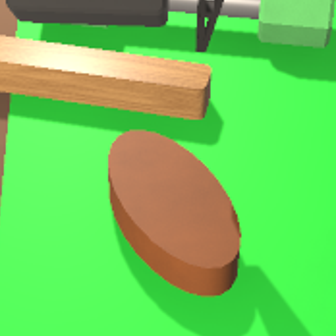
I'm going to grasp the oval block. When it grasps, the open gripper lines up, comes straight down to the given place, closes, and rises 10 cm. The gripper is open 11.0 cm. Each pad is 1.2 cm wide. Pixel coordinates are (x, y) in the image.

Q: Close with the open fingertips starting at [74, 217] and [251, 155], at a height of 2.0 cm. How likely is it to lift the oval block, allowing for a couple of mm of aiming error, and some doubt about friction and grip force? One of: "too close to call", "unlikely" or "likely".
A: too close to call
